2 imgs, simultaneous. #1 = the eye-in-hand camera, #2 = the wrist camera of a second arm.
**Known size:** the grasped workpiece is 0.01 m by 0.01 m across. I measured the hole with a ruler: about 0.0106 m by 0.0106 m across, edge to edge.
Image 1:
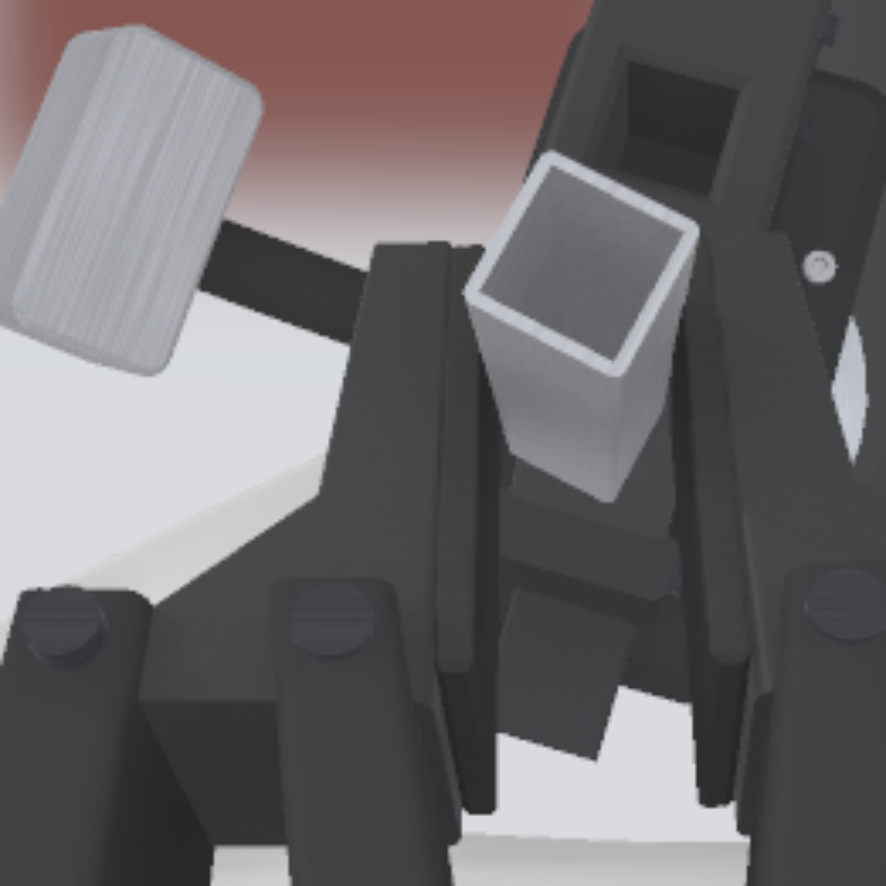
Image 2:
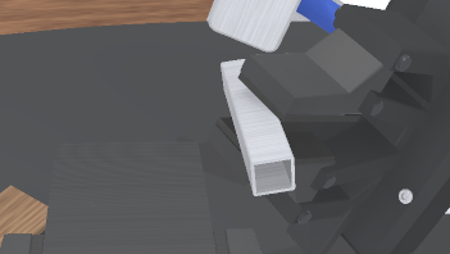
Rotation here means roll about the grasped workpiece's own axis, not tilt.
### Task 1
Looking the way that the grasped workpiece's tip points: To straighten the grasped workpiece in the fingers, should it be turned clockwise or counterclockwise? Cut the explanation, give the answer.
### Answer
Counterclockwise
